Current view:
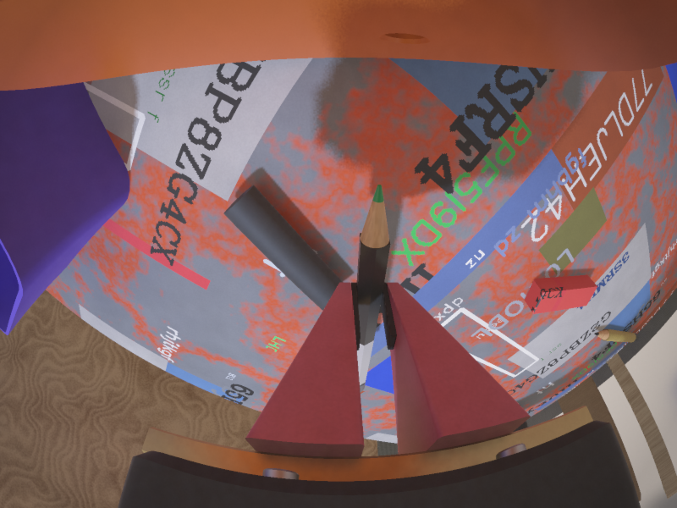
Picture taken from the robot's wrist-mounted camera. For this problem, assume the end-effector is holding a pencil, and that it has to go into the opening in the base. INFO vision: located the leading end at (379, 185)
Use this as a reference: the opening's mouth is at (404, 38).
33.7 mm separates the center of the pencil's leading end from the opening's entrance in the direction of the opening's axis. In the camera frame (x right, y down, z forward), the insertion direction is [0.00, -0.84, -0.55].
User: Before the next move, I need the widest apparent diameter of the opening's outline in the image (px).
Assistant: 42

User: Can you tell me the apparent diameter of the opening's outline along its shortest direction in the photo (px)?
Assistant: 8

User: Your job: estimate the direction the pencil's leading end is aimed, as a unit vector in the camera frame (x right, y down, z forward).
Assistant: [-0.01, -0.74, -0.67]

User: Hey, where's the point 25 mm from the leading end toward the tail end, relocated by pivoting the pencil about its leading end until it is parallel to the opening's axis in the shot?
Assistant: (372, 274)

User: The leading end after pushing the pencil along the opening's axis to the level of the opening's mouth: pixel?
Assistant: (385, 31)

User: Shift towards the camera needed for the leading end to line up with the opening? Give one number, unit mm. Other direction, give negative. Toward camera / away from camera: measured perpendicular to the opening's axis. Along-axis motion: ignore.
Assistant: -6.3

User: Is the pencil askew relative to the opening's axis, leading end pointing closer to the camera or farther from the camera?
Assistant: closer

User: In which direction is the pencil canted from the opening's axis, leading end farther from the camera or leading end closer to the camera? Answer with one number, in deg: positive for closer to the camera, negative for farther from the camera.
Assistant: +9

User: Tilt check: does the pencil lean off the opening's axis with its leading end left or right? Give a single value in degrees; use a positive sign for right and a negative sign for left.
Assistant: +1

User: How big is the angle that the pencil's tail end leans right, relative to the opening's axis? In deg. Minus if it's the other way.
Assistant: -1

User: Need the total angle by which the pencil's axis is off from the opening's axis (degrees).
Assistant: 9
